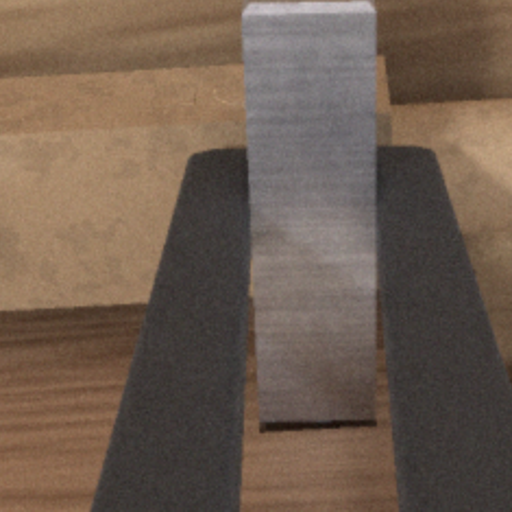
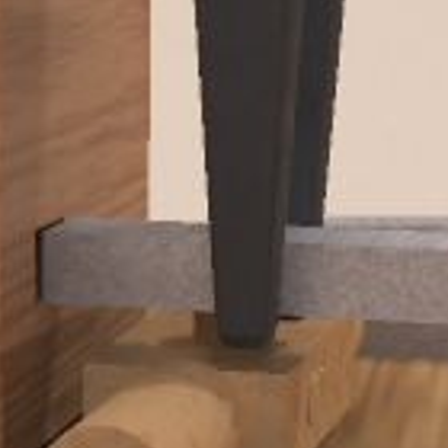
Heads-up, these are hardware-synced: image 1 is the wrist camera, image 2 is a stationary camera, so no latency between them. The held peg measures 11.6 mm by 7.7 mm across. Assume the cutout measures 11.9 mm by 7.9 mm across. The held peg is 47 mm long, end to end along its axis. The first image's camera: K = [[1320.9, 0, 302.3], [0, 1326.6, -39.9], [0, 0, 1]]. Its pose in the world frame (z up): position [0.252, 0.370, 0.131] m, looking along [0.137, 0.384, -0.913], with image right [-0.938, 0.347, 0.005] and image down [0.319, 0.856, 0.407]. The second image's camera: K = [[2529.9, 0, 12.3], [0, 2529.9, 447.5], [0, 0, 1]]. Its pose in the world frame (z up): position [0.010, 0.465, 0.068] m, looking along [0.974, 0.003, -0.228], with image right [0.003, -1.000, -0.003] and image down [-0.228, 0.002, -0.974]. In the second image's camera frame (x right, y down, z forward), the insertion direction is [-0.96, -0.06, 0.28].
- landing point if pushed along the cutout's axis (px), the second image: (50, 258)
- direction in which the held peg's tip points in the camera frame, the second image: [-0.94, -0.07, 0.32]
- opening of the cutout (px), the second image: (50, 258)
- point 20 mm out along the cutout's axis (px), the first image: (303, 241)
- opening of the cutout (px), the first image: (317, 401)
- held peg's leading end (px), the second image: (53, 258)
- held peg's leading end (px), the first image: (316, 398)
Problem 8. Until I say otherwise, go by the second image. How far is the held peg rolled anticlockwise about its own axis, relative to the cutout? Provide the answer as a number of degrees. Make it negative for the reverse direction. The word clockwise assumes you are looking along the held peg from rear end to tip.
0
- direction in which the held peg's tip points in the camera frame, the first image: [0.02, 0.91, 0.41]
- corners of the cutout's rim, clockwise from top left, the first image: (260, 378), (372, 371), (376, 426), (259, 432)
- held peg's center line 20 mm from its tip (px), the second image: (231, 267)
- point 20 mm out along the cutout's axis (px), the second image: (229, 266)
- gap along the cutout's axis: 0.4 mm
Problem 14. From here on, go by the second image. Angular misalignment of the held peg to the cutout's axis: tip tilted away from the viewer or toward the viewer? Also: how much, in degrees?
3 deg away
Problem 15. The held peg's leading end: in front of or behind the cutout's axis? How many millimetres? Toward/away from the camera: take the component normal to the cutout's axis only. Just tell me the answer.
0.0 mm
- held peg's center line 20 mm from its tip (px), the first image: (313, 237)
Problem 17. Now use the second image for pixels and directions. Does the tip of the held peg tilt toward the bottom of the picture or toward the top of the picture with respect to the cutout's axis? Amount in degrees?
0 deg
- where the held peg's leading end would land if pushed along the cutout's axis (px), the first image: (317, 401)
